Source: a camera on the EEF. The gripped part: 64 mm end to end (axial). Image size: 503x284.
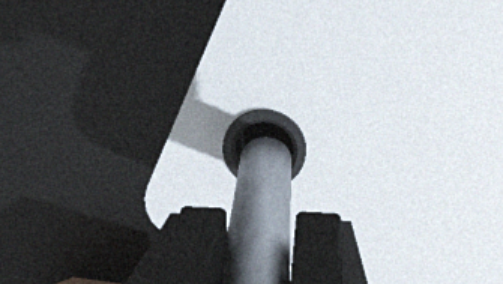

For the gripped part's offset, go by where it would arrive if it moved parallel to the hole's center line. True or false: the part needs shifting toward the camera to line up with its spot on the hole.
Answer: True
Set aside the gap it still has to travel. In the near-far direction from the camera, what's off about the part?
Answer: It's too far from the camera.
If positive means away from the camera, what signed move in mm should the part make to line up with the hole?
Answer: -1.1 mm
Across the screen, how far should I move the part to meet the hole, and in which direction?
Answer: 0.6 mm to the left
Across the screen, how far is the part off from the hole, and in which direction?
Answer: 0.6 mm to the right
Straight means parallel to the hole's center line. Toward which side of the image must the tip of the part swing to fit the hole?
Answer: Right
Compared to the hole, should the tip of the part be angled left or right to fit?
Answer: Right.
